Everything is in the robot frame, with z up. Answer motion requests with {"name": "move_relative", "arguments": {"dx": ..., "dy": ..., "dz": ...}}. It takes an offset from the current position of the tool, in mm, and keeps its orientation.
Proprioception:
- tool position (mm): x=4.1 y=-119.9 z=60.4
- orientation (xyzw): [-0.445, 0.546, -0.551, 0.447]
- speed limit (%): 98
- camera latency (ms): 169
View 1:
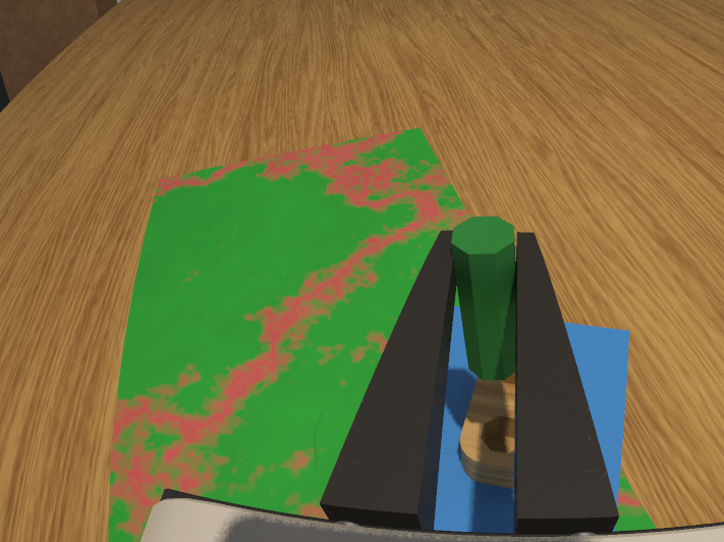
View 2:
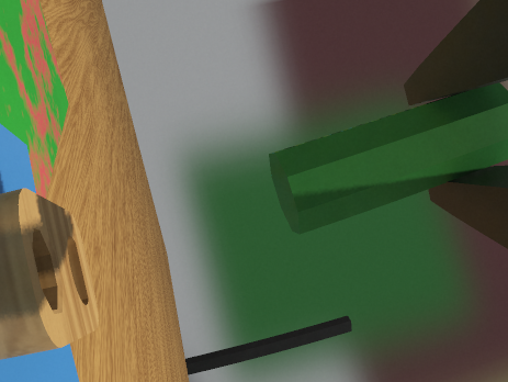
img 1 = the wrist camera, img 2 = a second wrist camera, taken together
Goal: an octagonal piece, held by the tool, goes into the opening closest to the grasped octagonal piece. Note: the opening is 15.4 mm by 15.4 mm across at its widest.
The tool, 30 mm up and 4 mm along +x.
{"name": "move_relative", "arguments": {"dx": 4.0, "dy": 0.0, "dz": 30.0}}
